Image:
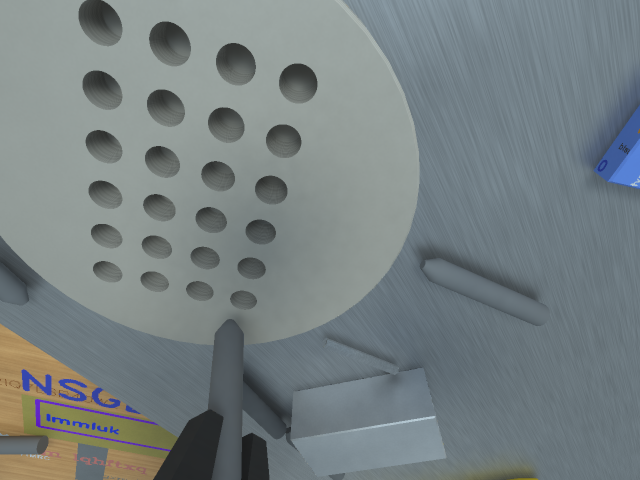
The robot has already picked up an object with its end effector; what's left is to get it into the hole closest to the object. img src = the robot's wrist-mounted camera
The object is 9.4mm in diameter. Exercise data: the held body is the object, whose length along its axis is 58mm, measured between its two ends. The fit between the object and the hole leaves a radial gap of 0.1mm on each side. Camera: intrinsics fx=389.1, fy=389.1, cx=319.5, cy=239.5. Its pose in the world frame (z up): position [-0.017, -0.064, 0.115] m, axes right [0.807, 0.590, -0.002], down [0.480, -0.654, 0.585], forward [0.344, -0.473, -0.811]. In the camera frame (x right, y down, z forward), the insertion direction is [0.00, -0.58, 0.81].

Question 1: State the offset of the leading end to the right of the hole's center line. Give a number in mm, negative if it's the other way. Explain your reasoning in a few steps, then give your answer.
Leading end at (230, 322), hole at (243, 300)
Gap along the axis ≈ 10.5 mm
Pushed straight in, it lands at (235, 300)
Its miss has a component of 7.6 px to the left
Scale that way ≈ 2.8 px/mm
Offset = 7.6 / 2.8 = 2.7 mm
Answer: -2.7
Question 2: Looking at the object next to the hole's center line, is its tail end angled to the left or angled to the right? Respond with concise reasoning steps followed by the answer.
Leading end at (230, 322)
30 mm back along its center line: (225, 404)
If it were straight, that would be at (209, 404)
The difference has a component of 15.6 px to the right
At about 3.65 px/mm, that's 15.6 / 3.65 = 4.3 mm
Its tail end leans asin(4.3 / 30) = 8° that way, so its leading end points to the left
Answer: right
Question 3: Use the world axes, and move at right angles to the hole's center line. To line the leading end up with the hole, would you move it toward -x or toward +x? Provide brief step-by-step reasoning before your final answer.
Move to the right ≈ 2.7 mm, along [0.94, 0.34, 0.00]
Move away from the viewer ≈ -0.9 mm, along [0.34, -0.94, 0.00]
x: 2.7 × 0.94 + -0.9 × 0.34 = 2.2 mm
Answer: +x
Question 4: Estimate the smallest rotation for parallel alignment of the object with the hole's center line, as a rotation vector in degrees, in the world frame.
[4, -7, 0]
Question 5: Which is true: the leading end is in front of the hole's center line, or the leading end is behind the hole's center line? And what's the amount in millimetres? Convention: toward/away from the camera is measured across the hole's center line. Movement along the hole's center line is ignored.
behind, 0.9 mm
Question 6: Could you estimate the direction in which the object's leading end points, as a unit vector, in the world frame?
[-0.13, -0.06, -0.99]
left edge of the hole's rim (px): (230, 297)
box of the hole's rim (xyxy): [230, 290, 256, 309]
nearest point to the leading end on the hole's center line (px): (238, 322)
